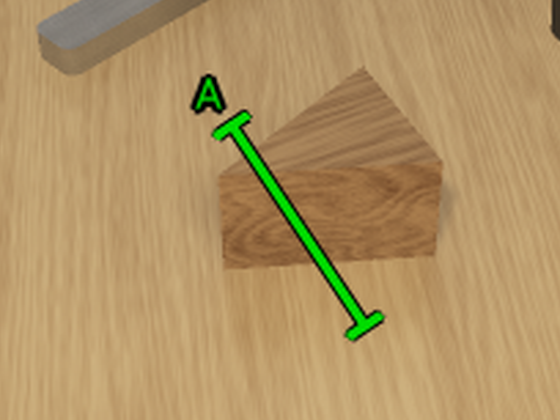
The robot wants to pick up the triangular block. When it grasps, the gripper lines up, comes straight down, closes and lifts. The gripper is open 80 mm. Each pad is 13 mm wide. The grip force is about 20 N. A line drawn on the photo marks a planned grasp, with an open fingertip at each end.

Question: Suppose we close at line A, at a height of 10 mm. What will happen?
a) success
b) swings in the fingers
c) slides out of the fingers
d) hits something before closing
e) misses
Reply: a
